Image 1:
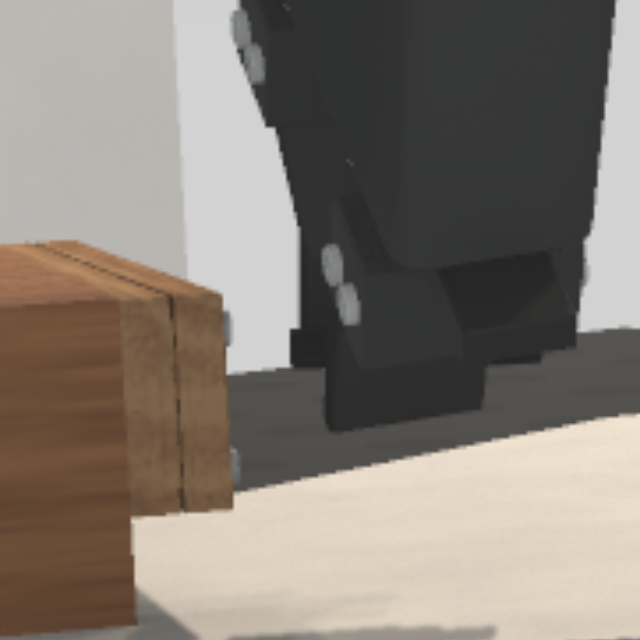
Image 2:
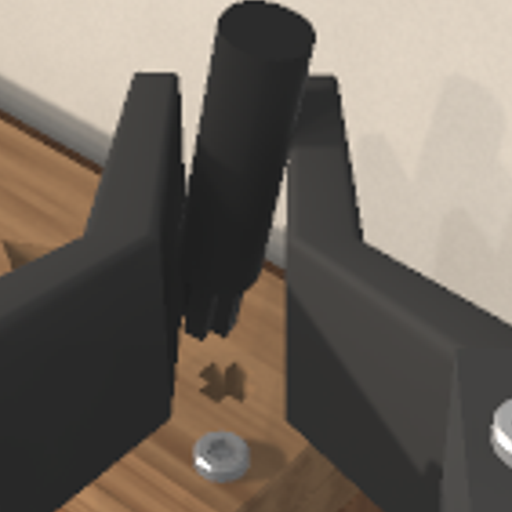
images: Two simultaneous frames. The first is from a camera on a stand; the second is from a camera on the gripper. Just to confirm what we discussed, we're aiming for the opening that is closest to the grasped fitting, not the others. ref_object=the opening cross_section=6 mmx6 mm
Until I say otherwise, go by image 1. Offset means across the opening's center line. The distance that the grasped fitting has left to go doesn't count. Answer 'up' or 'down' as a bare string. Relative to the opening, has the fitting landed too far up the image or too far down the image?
up
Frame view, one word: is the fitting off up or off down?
up
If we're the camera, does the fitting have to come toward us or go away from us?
away from us
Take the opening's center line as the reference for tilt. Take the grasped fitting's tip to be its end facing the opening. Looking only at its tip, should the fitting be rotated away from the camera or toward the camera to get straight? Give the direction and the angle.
Toward the camera, 9°
